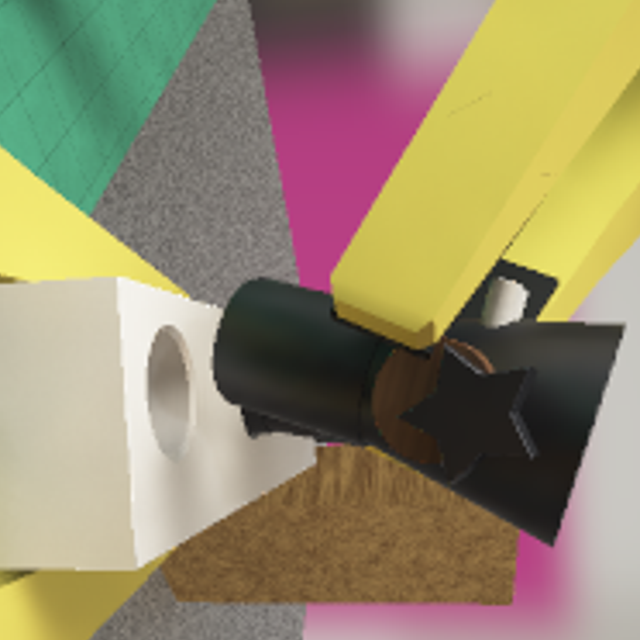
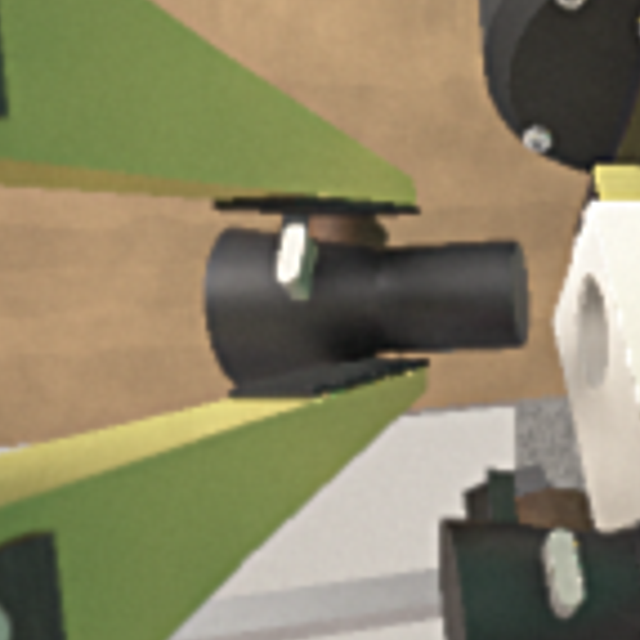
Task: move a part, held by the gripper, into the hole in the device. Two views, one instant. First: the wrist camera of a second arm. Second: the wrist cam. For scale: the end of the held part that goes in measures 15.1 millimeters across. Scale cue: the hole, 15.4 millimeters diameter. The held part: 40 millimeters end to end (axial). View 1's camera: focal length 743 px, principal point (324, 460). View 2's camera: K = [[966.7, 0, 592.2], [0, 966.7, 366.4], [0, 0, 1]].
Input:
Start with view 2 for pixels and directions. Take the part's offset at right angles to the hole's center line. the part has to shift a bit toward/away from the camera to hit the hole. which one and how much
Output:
away, 3.2 mm

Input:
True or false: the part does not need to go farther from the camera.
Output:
False
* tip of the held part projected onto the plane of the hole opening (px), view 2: (595, 290)

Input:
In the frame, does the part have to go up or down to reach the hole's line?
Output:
It has to go down in the frame.

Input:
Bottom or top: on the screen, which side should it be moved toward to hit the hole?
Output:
bottom
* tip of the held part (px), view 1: (245, 340)
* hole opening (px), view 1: (173, 393)

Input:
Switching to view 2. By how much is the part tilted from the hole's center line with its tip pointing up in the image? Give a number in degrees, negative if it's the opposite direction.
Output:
-1

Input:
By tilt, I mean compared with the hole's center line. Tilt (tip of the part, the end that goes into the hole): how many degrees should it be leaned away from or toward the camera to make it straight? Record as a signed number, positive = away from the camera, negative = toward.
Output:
21°

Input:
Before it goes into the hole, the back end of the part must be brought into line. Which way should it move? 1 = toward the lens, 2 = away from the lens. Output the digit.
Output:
1
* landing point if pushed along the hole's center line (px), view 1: (160, 345)
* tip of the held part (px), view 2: (521, 294)
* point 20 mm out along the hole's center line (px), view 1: (332, 387)
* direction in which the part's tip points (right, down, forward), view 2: [1.00, -0.04, -0.09]
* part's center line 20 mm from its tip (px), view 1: (406, 386)
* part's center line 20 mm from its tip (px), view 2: (379, 301)
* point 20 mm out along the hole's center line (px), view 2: (452, 341)
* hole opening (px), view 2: (591, 332)
